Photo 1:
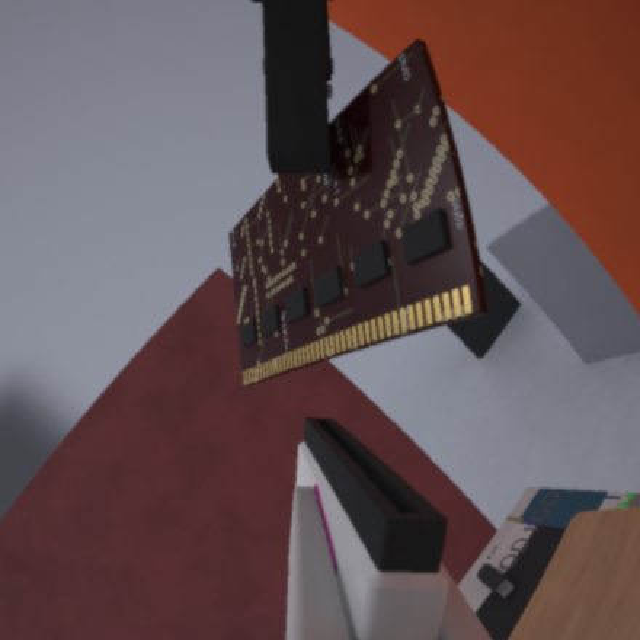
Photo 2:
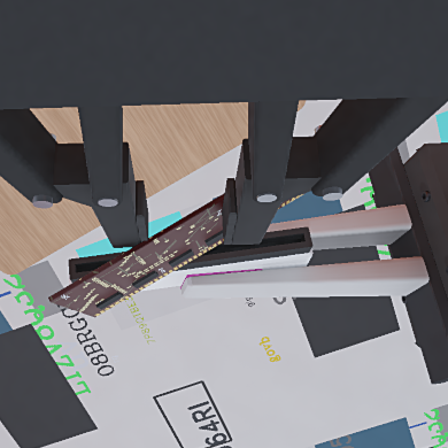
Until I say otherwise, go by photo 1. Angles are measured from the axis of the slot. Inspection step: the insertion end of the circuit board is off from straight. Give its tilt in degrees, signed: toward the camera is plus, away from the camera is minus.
8°

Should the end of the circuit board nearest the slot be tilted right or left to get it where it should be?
left

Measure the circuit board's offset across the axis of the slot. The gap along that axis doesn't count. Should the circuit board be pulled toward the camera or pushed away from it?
pushed

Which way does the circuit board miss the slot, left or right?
left
